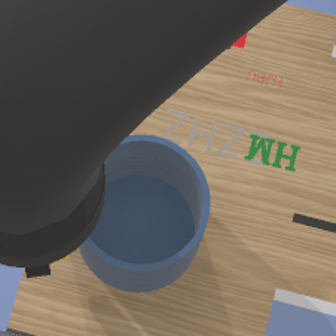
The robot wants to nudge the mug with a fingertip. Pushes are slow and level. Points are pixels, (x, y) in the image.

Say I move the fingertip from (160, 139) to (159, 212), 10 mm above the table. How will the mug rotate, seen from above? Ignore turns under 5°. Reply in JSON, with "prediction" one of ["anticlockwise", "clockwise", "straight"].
{"prediction": "clockwise"}
